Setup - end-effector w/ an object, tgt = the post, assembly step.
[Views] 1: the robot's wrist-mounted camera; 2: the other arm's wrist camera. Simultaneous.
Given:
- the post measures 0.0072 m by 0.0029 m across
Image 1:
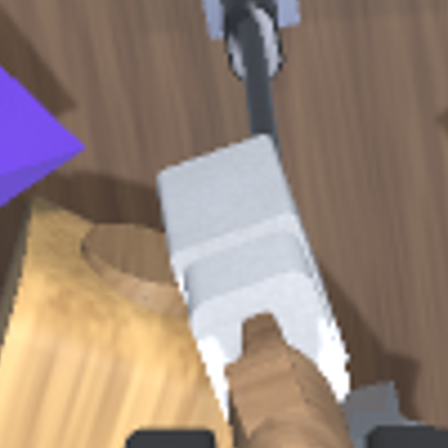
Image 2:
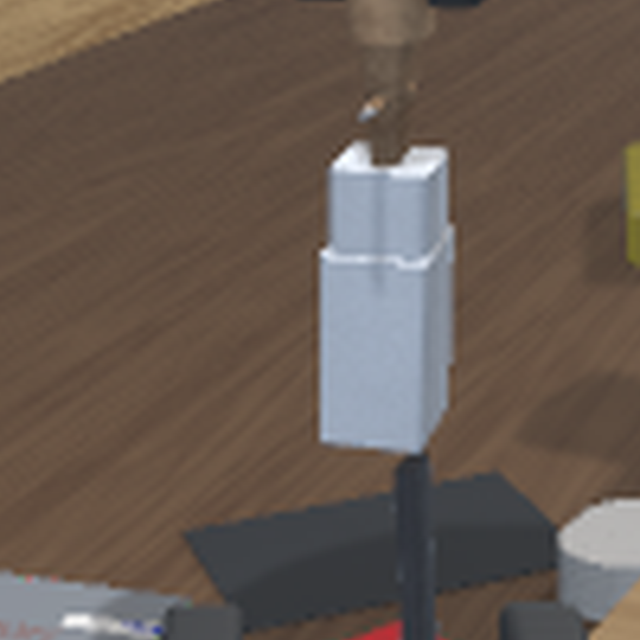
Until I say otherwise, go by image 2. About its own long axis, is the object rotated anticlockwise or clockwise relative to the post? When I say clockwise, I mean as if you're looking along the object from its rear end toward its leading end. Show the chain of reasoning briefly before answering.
Across its leading end, its midline runs from [335, 418] to [435, 429]
Matched to the post, that would run from [338, 415] to [433, 432]
So it's rolled about 8° anticlockwise
Final answer: anticlockwise
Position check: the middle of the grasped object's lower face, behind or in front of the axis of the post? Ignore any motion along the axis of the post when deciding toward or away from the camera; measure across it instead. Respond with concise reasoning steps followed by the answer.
Image 2: leading end at [385, 423], post at [411, 461]
Image 1: leading end at [238, 223], post at [273, 212]
Let g be the gap along the axis, d the offset away from image 2's camera, and s the offset to the right in image 2
s ≈ -3.0 mm
In image 2 it looks 4.7 mm out along the axis: 0.92 g + 0.39 d = 4.7
In image 1 it looks 0.7 mm out along the axis: 0.39 g - 0.82 d - 0.41 s = 0.7
Solving: g = 4.0 mm, d = 2.6 mm
Final answer: behind
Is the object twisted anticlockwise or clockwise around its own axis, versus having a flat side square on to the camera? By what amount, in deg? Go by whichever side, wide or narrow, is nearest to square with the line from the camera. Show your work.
Across its leading end, its midline runs from [335, 418] to [435, 429]
Square to the camera, that would run from [333, 422] to [436, 425]
So it's rolled about 13° clockwise
Final answer: 13 deg clockwise
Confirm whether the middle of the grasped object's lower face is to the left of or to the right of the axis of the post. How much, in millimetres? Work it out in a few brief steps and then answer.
Leading end at [385, 423], post at [411, 461]
Gap along the axis ≈ 4.1 mm
Pushed straight on, it lands at [386, 454]
Its miss has a component of 24.3 px to the left
Scale that way ≈ 8.24 px/mm
Offset = 24.3 / 8.24 = 2.9 mm
Final answer: 2.9 mm left
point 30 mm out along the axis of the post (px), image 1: [288, 338]
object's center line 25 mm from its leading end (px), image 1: [261, 318]
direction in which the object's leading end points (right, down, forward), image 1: [-0.06, -0.33, 0.94]
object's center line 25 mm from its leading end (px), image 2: [389, 225]
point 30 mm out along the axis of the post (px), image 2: [399, 222]
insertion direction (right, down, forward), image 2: [0.07, 0.93, 0.35]
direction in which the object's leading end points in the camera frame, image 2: [0.00, 0.94, 0.35]
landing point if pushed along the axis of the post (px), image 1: [236, 208]
